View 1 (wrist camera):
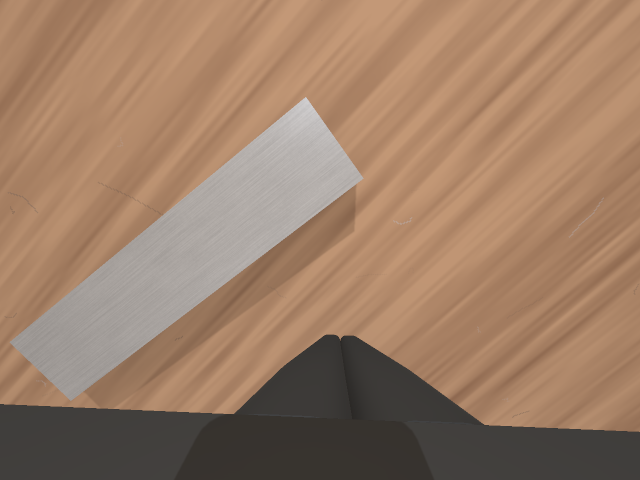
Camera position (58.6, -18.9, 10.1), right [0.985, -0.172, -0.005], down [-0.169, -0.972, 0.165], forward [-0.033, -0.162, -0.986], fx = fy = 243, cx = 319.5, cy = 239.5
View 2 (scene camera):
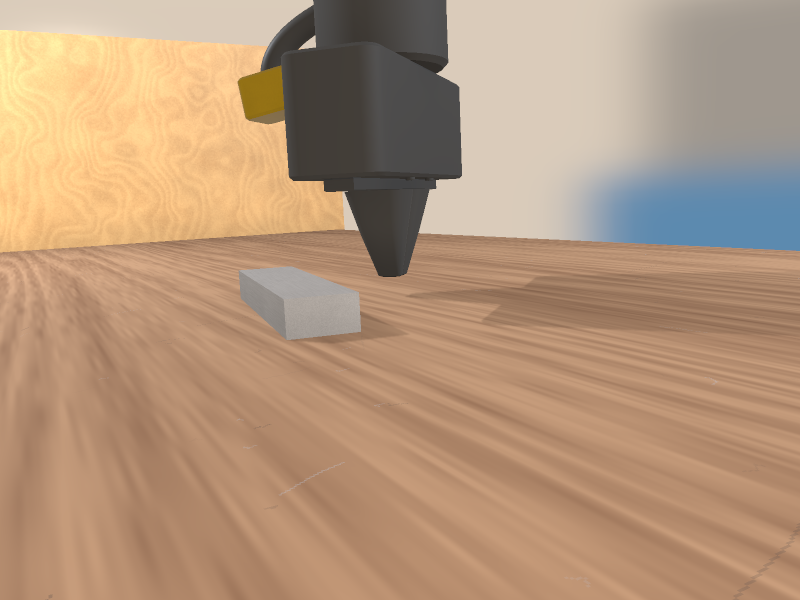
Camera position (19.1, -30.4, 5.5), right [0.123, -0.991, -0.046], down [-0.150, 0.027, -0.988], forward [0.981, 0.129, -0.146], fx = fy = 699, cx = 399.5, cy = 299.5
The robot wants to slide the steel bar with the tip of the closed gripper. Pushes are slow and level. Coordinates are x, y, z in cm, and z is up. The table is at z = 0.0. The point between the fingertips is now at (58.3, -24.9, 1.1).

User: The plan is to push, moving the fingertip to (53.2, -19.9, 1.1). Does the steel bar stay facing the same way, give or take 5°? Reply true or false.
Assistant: false

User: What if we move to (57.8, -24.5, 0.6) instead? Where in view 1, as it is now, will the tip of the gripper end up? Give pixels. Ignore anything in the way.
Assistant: (324, 334)

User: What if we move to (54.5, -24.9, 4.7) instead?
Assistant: (207, 454)

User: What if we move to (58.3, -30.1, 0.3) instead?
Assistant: (355, 439)

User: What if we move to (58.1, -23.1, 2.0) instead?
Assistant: (328, 319)

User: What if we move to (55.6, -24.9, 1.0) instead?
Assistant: (274, 358)
